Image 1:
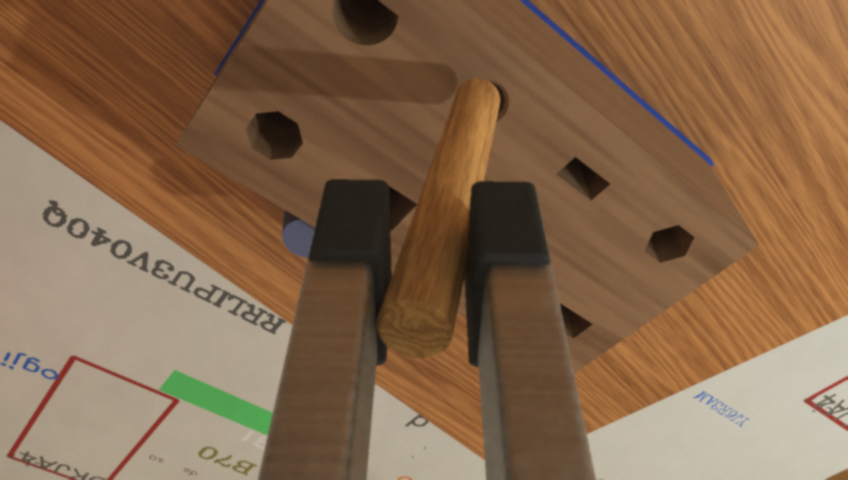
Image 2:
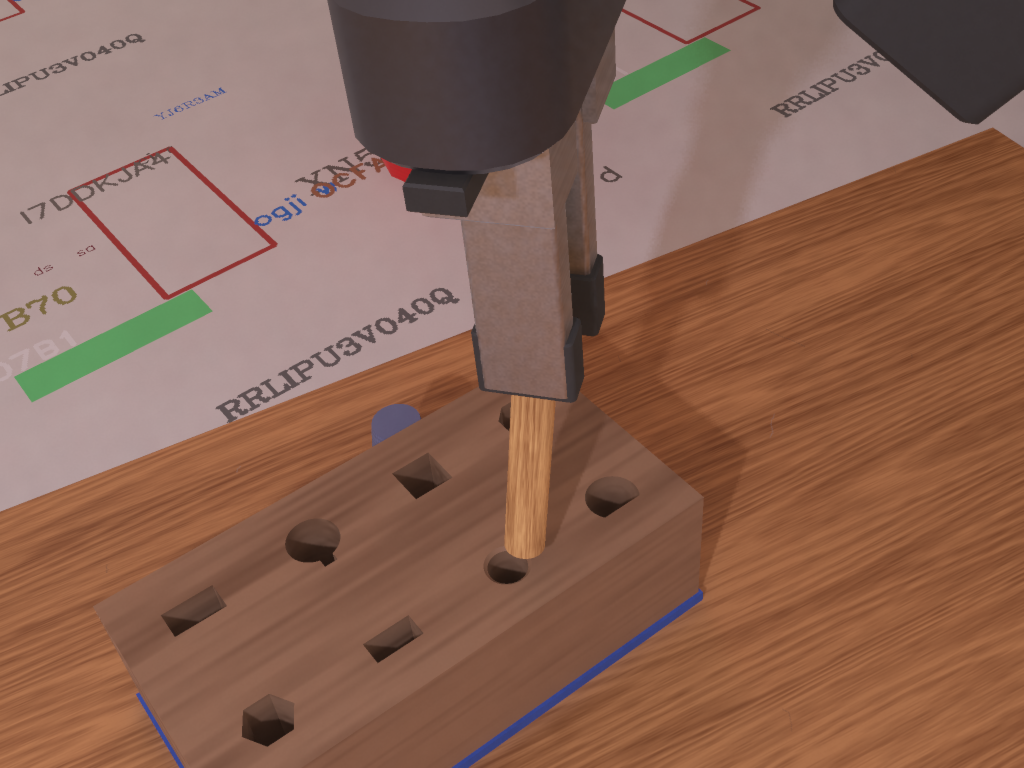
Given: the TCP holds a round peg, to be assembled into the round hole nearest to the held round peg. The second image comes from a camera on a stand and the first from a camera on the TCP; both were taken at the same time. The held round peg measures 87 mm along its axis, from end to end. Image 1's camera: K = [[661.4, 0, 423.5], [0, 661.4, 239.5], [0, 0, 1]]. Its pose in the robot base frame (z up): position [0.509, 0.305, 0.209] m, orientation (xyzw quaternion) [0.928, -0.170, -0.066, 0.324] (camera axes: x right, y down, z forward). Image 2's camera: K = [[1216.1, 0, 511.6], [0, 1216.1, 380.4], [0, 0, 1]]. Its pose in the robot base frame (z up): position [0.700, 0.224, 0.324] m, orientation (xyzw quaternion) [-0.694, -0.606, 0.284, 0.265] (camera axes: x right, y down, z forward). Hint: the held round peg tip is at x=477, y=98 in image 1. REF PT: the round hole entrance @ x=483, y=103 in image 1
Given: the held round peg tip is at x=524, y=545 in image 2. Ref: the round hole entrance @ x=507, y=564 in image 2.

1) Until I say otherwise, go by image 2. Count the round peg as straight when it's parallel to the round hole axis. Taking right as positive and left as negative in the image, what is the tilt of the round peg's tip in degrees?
-7°
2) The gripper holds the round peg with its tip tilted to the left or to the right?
The tip is tilted to the left.
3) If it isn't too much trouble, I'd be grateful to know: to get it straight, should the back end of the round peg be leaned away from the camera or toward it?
Toward
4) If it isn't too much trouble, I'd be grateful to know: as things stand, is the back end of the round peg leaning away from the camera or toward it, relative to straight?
Away
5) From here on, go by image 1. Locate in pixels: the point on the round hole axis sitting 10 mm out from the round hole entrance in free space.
x=485, y=121
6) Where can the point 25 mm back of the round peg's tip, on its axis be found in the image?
x=465, y=142
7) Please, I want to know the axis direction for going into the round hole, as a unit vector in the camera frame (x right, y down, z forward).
[0.01, -0.62, 0.78]
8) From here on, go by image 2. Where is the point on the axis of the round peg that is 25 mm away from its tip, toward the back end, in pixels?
x=528, y=477
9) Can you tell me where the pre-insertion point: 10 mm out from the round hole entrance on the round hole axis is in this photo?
x=504, y=542
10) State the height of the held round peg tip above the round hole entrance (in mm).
7.1 mm
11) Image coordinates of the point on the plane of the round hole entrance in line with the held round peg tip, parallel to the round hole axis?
x=526, y=561
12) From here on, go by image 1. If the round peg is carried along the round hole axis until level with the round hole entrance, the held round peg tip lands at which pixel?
x=476, y=86
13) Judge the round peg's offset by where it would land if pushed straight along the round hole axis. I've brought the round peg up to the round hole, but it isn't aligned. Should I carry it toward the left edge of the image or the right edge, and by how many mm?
The right edge, 1.3 mm
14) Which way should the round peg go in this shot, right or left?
It should go right.
